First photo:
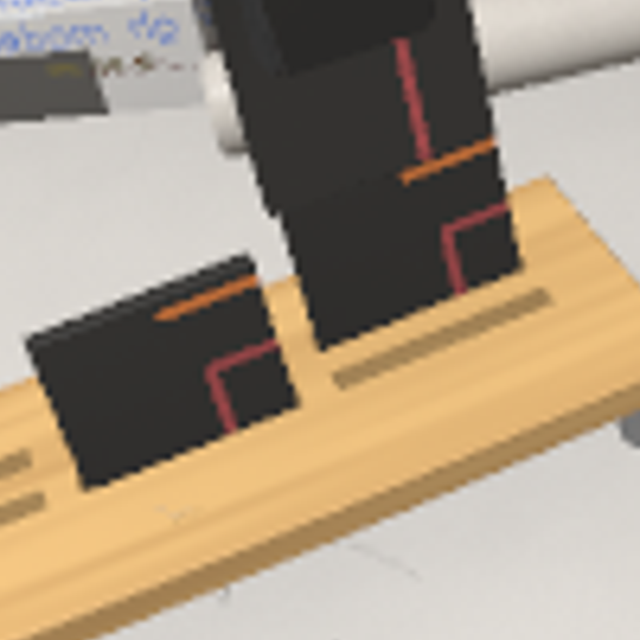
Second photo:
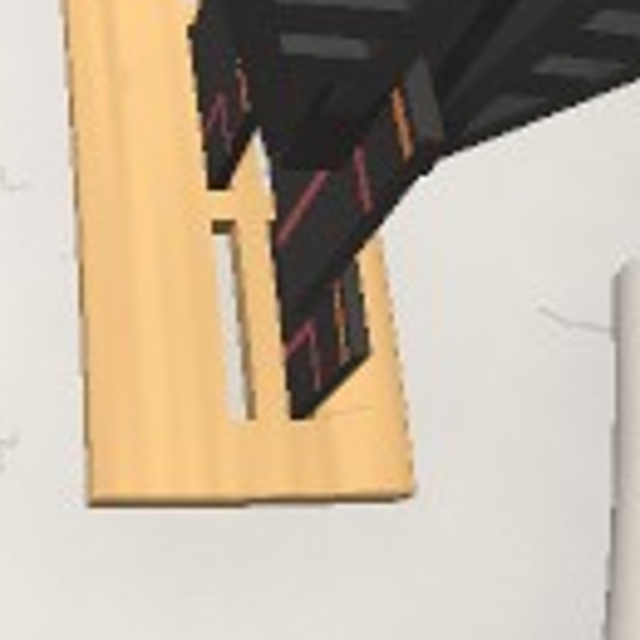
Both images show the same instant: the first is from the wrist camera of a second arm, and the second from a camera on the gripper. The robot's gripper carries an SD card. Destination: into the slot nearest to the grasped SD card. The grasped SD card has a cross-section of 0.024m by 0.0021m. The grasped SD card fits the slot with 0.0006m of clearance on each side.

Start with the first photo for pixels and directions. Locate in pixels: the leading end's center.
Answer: [381, 170]
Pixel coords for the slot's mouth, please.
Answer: [443, 338]
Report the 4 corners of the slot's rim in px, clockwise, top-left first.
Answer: [329, 373], [543, 286], [555, 302], [339, 391]
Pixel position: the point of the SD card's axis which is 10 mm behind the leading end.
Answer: [360, 86]
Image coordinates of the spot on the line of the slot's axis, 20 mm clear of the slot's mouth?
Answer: [406, 188]
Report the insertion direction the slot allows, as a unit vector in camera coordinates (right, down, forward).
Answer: [0.10, 0.83, 0.55]
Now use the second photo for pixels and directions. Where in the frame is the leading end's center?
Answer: [282, 201]
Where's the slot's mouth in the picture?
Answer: [234, 315]
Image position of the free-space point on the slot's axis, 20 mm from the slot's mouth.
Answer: [284, 239]
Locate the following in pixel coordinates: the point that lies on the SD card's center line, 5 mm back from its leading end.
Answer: [297, 176]
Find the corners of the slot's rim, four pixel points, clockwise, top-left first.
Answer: [210, 218], [236, 219], [257, 419], [229, 420]
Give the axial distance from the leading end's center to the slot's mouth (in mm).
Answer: 23.8 mm
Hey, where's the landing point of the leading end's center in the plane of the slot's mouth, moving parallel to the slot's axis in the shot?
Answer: [223, 297]
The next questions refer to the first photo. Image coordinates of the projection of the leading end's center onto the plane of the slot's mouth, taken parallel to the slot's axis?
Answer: [427, 351]
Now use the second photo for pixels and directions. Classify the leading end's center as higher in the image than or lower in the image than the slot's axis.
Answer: higher
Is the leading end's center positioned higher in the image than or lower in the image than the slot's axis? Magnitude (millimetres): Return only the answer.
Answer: higher, 2.3 mm
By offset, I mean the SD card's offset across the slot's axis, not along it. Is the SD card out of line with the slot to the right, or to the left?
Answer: left
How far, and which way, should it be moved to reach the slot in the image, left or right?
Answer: 1.0 mm right
